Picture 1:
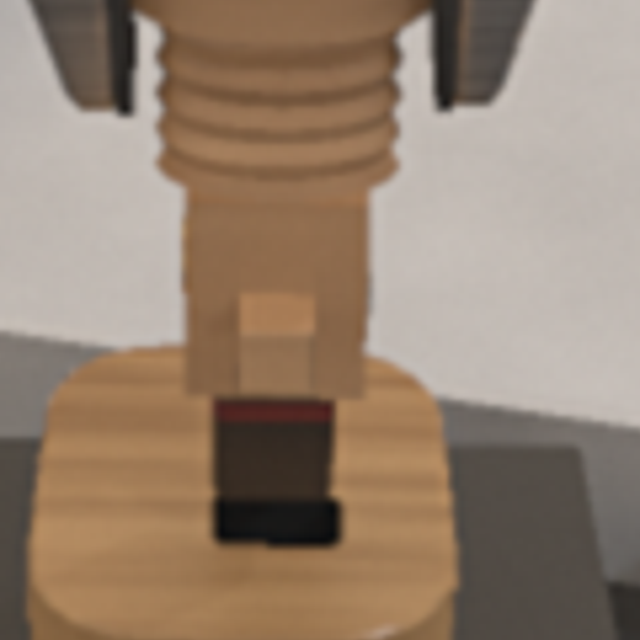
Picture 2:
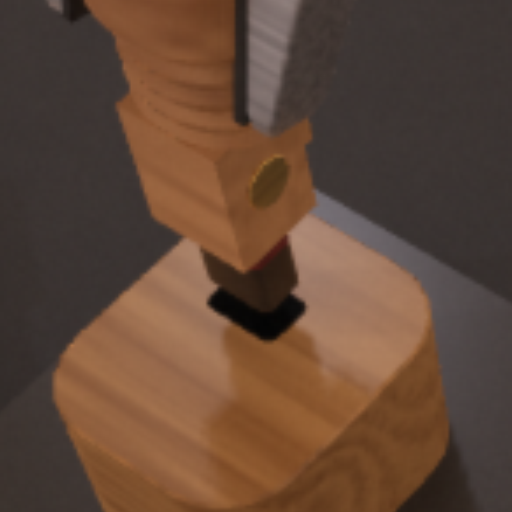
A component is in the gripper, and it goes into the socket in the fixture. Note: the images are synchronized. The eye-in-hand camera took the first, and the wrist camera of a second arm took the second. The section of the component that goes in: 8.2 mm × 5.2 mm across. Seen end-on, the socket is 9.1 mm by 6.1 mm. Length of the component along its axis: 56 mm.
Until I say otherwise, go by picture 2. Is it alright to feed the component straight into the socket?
Yes. It's lined up and straight, so push it straight in.
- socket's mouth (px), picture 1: [277, 519]
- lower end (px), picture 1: [272, 476]
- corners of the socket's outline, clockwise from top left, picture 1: [211, 491], [342, 493], [344, 549], [209, 547]
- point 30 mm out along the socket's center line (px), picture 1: [287, 135]
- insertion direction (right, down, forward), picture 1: [-0.02, 0.87, 0.50]
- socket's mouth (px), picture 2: [256, 304]
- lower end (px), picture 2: [254, 280]
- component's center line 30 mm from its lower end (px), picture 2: [190, 49]
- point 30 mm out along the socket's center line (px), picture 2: [193, 80]
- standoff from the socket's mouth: 4 mm
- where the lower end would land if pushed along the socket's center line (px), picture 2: [260, 305]
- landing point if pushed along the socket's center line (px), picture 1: [271, 521]
